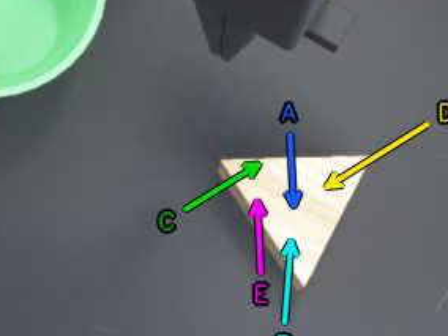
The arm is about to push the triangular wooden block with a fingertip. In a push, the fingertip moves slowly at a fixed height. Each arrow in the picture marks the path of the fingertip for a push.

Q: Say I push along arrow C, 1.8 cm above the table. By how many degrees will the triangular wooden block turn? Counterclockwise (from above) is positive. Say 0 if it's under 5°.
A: -28
